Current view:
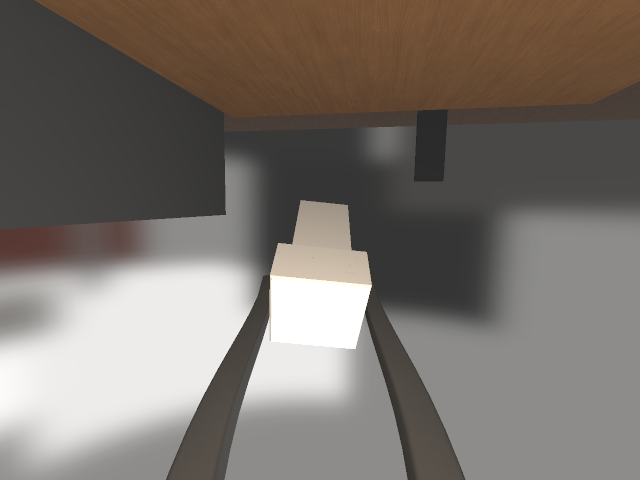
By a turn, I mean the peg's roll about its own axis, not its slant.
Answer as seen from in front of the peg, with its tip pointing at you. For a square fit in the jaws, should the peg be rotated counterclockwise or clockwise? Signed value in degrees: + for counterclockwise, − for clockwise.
-6
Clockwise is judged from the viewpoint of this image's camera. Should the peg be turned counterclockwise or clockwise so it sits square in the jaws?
counterclockwise
